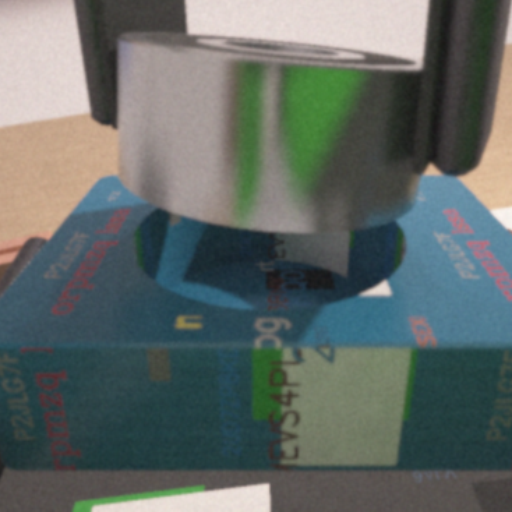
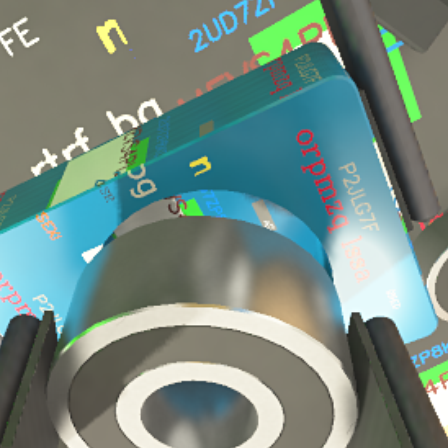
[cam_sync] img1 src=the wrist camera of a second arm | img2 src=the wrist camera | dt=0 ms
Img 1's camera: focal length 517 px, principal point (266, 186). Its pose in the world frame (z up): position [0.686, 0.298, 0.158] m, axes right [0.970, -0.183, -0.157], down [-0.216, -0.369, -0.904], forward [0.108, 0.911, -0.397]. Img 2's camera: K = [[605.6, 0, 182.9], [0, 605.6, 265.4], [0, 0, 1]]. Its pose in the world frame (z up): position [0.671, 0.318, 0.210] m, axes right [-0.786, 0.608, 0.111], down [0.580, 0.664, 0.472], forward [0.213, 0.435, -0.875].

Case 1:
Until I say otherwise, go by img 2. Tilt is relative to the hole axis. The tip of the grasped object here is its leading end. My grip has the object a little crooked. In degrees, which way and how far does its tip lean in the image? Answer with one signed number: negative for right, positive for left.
-3°
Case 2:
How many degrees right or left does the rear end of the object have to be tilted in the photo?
3° right.
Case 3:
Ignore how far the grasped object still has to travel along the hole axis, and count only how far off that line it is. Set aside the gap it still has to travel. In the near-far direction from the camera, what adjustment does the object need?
Move it farther from the camera.
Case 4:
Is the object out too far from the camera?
No
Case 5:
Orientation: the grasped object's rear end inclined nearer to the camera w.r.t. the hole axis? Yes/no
no
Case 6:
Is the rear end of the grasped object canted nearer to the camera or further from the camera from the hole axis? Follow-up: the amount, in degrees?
further, 5°
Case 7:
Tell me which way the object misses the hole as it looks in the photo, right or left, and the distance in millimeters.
Left, 1.2 millimeters
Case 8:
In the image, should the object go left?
No
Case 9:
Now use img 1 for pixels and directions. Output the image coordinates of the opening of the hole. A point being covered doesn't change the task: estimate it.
(269, 230)
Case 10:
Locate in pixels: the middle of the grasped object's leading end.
(268, 173)
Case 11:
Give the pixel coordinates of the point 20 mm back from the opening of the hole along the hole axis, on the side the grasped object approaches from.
(269, 111)
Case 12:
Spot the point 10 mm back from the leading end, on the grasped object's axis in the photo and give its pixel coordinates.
(274, 107)
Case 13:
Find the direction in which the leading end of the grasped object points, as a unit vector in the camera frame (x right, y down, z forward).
[-0.09, 0.94, 0.32]
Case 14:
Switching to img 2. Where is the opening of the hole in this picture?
(211, 299)
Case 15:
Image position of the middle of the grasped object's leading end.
(204, 326)
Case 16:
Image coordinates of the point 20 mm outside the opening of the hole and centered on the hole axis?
(213, 377)
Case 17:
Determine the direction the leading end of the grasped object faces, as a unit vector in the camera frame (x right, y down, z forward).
[0.07, -0.63, 0.77]
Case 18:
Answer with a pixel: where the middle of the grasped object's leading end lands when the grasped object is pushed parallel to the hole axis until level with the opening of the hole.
(204, 285)
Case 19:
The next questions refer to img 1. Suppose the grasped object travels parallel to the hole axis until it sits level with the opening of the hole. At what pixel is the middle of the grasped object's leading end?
(268, 239)
